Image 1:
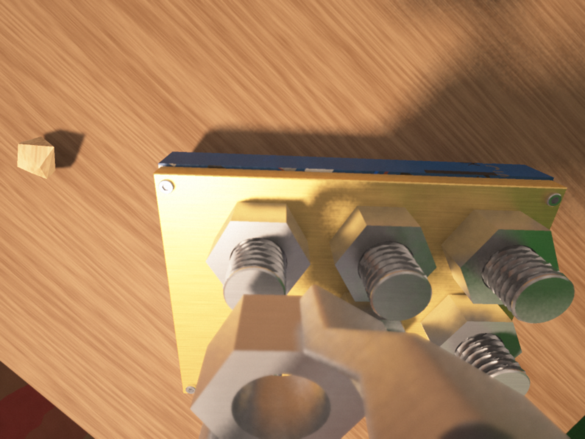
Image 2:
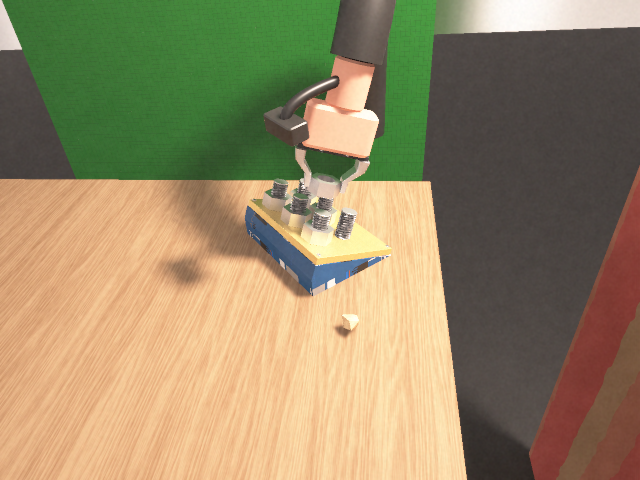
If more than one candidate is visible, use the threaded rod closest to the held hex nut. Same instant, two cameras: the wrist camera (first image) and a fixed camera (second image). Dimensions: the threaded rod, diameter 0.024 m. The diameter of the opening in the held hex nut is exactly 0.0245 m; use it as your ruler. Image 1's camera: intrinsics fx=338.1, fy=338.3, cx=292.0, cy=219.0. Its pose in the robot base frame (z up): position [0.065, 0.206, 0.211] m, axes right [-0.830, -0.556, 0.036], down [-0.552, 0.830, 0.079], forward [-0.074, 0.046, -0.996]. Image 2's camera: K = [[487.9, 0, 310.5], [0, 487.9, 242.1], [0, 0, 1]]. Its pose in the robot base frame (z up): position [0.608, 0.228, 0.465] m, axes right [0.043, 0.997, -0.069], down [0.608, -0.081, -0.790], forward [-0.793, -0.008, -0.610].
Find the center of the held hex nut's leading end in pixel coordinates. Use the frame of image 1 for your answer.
[281, 346]
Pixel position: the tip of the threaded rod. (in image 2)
[323, 212]
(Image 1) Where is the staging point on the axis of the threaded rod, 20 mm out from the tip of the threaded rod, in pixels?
[249, 335]
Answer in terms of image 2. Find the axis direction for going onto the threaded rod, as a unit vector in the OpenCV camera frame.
[-0.23, 0.88, 0.42]
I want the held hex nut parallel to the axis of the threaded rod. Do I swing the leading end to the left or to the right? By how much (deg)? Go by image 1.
0°
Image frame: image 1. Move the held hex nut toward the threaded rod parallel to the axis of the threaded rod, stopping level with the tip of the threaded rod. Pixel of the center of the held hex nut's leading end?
[282, 294]
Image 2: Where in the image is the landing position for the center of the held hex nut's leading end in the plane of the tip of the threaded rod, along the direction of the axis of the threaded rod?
[318, 209]
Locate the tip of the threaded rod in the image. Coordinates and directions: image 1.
[254, 294]
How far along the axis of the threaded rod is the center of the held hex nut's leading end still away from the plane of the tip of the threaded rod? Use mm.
24.9 mm
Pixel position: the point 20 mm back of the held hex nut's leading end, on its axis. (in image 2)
[326, 179]
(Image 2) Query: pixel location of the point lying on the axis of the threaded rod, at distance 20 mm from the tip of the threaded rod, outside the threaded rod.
[326, 199]
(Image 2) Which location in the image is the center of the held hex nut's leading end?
[322, 192]
